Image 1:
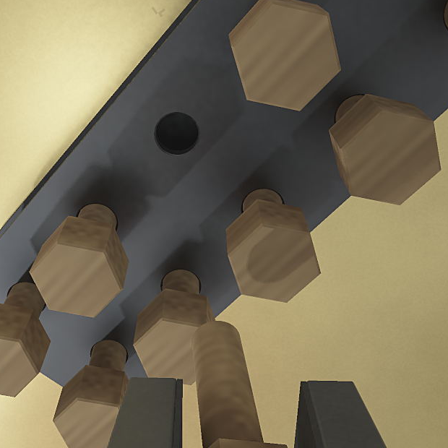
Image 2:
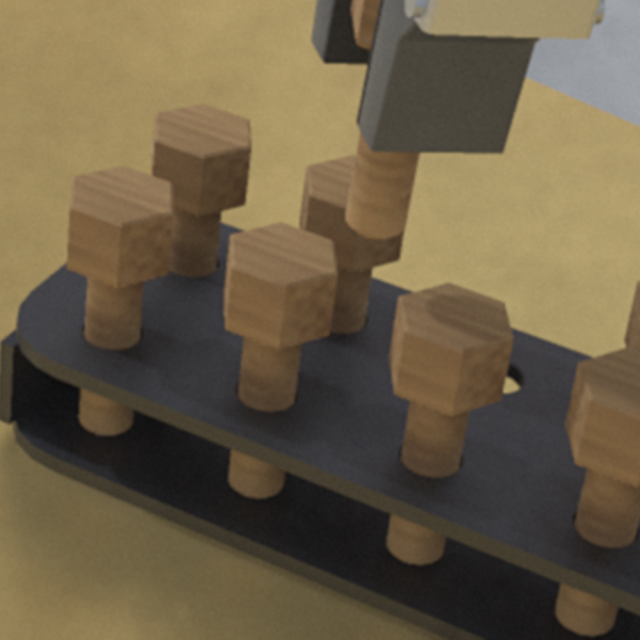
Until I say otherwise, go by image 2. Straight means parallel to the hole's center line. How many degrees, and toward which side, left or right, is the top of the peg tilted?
2 degrees, right
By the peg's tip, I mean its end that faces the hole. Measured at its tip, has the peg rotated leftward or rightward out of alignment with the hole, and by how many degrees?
Leftward, 2°
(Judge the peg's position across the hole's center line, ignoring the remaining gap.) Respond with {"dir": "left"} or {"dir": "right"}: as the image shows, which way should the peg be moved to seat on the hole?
{"dir": "right"}
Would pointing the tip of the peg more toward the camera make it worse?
No
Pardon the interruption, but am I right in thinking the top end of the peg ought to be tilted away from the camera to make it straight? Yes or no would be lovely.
Yes
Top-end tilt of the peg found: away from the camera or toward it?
The top end is tilted 4° toward the camera.
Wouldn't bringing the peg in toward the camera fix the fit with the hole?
No
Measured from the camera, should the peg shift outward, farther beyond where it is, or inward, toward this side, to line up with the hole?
Outward
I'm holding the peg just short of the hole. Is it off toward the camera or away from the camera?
It's off toward the camera.
